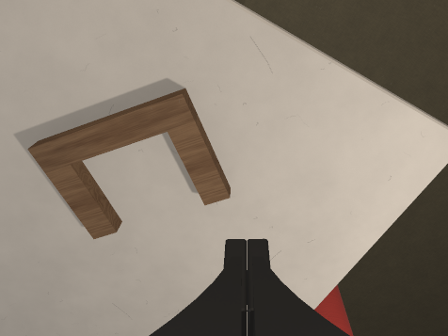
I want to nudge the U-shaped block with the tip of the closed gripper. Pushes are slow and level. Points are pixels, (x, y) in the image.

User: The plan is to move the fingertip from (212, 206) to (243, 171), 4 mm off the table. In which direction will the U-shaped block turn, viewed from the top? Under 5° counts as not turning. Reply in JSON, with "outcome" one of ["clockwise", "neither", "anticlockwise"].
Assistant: {"outcome": "anticlockwise"}
